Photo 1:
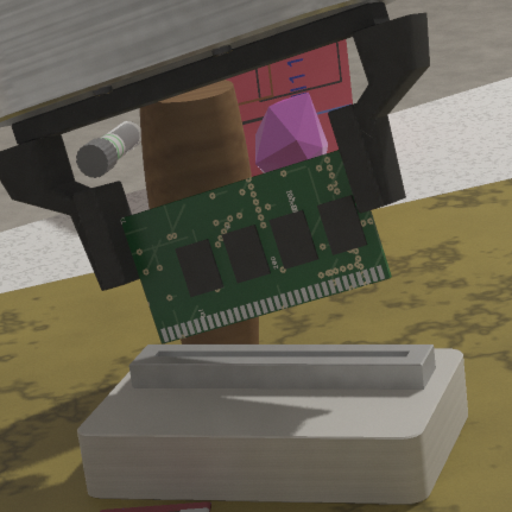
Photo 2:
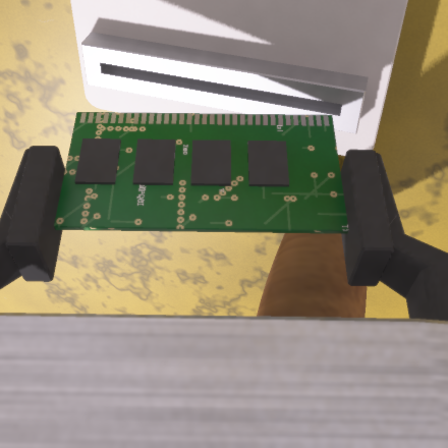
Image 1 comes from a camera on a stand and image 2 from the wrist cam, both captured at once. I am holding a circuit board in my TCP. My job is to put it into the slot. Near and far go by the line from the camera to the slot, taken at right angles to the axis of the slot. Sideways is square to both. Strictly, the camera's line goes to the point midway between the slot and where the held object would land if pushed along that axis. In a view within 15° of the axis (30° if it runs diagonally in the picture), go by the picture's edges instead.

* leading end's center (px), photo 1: (274, 311)
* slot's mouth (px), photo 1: (280, 353)
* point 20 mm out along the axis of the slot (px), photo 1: (271, 283)
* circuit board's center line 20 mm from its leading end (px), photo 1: (251, 239)
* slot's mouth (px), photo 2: (215, 88)
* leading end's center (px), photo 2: (204, 114)
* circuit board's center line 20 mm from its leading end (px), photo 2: (202, 176)
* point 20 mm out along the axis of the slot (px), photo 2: (193, 131)
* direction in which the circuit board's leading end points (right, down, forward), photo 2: [0.01, -0.78, 0.63]
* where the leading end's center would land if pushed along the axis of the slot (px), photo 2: (216, 90)
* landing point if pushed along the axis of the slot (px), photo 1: (279, 353)
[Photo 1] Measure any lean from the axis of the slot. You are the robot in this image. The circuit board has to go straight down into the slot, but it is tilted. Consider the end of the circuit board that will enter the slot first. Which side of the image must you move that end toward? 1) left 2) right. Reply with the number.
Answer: 1
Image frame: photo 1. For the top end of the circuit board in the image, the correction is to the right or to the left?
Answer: right
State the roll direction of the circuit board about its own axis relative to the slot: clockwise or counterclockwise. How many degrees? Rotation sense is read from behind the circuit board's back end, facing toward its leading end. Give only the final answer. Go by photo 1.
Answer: clockwise, 1 degree
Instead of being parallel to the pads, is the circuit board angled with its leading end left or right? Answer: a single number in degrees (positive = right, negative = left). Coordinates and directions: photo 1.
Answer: 0
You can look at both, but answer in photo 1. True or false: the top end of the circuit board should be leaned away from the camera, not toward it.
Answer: False
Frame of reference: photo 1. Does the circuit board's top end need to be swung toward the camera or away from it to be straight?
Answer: The top end needs to be swung toward the camera.
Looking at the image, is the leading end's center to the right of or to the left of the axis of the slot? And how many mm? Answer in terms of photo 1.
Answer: left, 0.1 mm
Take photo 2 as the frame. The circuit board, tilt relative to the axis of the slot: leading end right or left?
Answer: left
